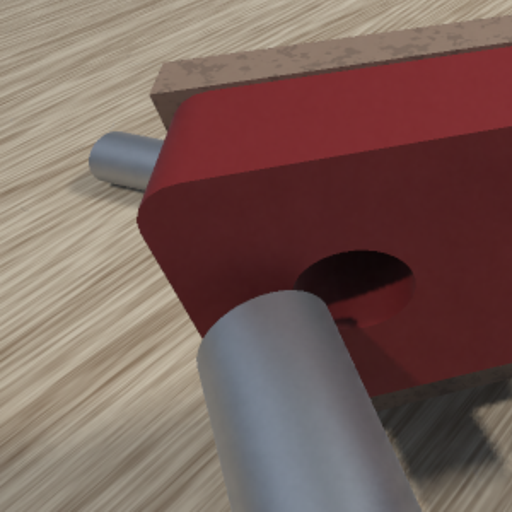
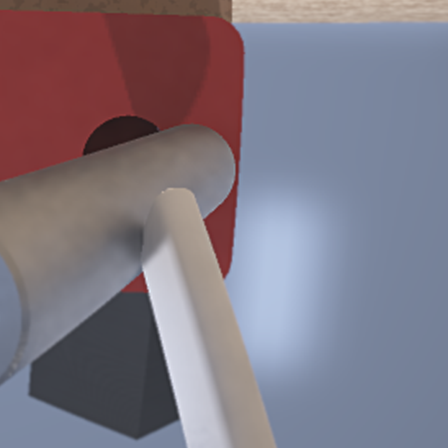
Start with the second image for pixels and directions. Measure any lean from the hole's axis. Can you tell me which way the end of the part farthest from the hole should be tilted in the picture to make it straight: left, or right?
Right
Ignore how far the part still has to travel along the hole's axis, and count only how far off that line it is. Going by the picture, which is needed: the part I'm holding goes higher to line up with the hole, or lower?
higher
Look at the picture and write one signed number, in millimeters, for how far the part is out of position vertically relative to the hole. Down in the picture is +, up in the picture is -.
+1 mm
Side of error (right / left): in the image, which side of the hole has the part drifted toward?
Right
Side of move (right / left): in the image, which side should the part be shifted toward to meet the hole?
Left
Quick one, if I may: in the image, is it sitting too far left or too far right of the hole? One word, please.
right
